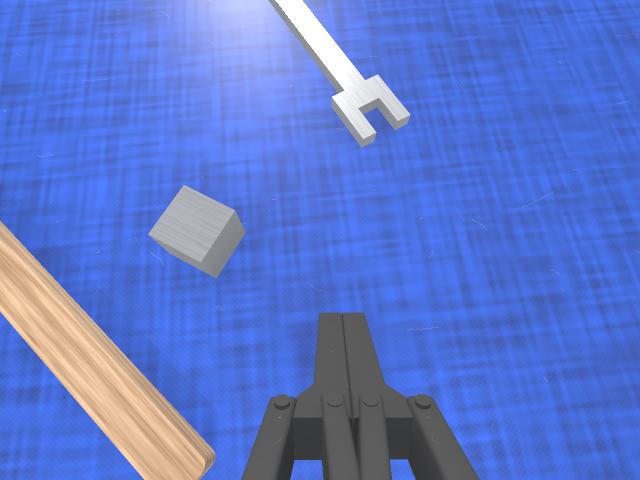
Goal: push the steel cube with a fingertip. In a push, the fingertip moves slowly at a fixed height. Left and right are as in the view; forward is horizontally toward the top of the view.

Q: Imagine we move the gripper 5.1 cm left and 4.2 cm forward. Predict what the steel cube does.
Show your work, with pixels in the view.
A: The push goes from (341, 329) to (228, 236).
In the view, it goes mostly left.
The center of mass is at (200, 233). Projected to the push's height, it's at (203, 237).
The push's line passes above the center of mass.
Pushing left, above the center of mass, turns it counterclockwise.
Answer: It slides, and turns counterclockwise by about 25° (seen from above).
